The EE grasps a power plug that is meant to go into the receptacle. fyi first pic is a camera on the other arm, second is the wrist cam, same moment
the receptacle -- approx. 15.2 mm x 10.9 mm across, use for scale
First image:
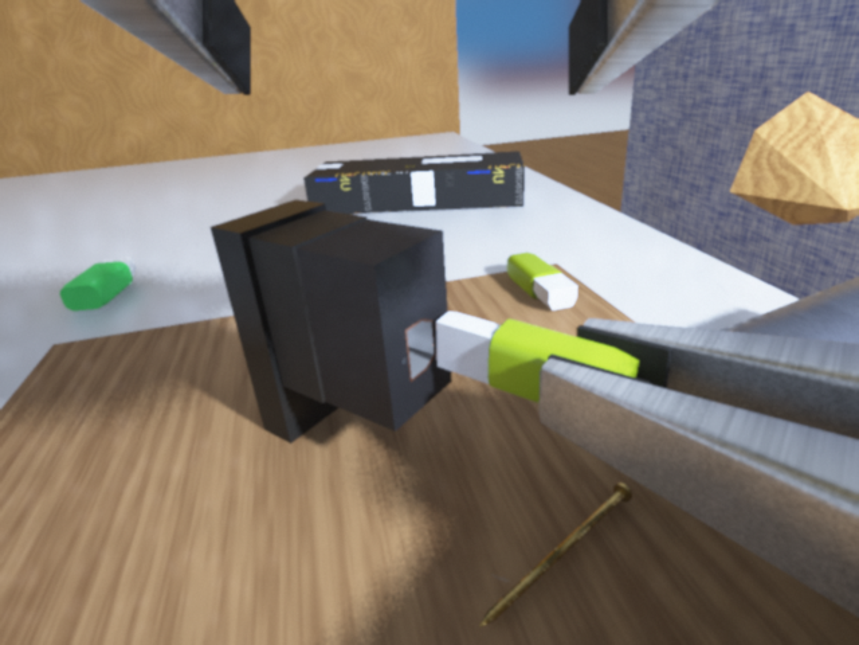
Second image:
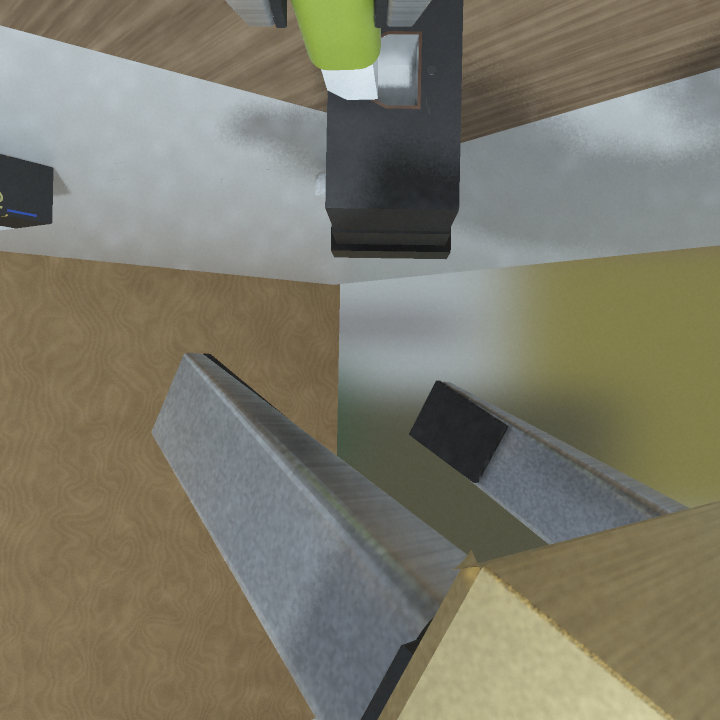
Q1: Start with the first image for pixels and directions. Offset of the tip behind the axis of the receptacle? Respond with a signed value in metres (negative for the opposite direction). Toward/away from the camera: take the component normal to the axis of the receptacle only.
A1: 0.0067
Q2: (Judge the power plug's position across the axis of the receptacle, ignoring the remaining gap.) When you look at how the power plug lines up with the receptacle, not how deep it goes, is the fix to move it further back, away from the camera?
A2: No
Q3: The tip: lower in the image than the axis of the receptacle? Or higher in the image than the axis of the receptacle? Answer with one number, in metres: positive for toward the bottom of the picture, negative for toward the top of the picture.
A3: -0.0050
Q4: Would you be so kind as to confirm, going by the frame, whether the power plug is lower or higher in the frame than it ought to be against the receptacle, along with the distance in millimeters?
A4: Higher, 5.0 mm
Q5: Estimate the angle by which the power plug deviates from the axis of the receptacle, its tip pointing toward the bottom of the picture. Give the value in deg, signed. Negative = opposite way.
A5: -1
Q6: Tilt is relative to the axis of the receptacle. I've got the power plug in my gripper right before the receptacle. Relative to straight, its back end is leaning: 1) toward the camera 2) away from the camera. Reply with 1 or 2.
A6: 2
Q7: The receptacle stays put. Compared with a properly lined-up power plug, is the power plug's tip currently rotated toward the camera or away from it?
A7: The tip is rotated 4° toward the camera.
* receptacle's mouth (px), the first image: (421, 346)
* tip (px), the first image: (446, 335)
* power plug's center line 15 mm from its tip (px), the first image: (492, 350)
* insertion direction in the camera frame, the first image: [-0.81, -0.22, 0.54]
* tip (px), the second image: (352, 65)
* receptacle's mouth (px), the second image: (392, 69)
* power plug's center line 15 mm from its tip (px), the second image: (345, 30)
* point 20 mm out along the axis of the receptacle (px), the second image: (393, 29)
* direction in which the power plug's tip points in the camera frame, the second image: [0.08, 0.07, 0.99]
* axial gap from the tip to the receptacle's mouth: 0.0028 m
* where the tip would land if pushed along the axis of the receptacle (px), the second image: (353, 70)
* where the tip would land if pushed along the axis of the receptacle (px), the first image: (438, 333)
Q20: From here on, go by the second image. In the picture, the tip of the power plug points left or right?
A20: right
